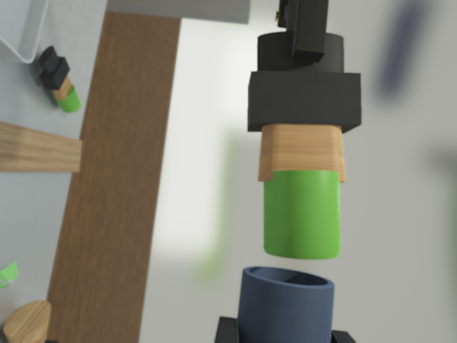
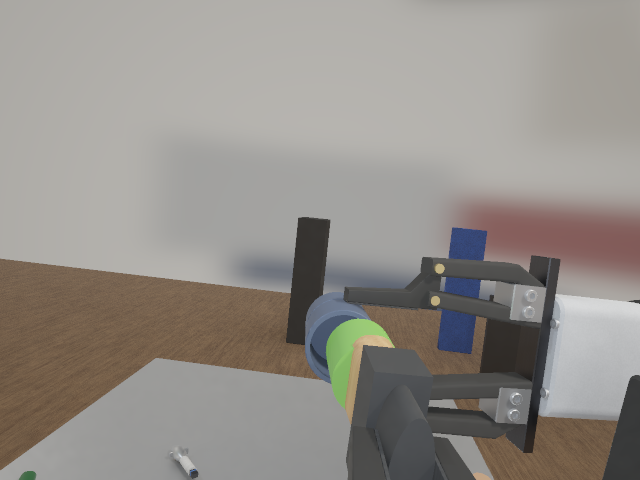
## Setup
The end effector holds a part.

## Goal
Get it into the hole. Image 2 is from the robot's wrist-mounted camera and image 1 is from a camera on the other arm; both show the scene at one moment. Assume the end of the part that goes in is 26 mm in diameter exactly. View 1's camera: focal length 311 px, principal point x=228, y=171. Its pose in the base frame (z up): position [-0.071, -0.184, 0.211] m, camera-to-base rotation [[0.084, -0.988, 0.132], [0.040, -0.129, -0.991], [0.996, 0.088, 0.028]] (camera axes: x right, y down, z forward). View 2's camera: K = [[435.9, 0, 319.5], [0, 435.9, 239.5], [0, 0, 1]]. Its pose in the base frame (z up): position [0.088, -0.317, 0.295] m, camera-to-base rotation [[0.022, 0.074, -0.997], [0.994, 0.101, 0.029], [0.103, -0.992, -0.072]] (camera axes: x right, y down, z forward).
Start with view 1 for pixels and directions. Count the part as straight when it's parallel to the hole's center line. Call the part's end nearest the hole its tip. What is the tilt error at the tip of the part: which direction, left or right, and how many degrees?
Right, 5°
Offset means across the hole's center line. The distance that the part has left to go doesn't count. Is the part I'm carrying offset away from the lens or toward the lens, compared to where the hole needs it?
It's offset toward the lens.
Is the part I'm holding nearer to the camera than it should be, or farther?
It's nearer than it should be.
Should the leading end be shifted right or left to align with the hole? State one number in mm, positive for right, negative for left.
-4
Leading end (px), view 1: x=300, y=252
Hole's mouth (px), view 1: x=287, y=275
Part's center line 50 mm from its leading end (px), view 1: x=300, y=110
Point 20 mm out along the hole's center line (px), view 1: x=292, y=219
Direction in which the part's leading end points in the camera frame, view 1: [-0.02, 1.00, -0.08]
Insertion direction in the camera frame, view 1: [-0.12, 0.98, -0.13]
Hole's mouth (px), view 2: x=343, y=348
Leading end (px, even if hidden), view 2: x=357, y=348
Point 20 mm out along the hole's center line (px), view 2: x=347, y=363
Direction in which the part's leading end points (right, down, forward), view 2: [-0.06, -0.15, 0.99]
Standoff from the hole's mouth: 9 mm
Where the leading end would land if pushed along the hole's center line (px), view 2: x=355, y=342
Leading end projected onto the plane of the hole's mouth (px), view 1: x=298, y=279
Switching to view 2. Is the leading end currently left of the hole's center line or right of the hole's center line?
Right
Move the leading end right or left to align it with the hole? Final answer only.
Left
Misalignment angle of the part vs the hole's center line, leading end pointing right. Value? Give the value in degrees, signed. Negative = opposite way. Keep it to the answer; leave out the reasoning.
0
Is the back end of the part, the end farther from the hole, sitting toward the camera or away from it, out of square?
Away from it
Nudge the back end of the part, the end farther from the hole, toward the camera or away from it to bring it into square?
Toward the camera
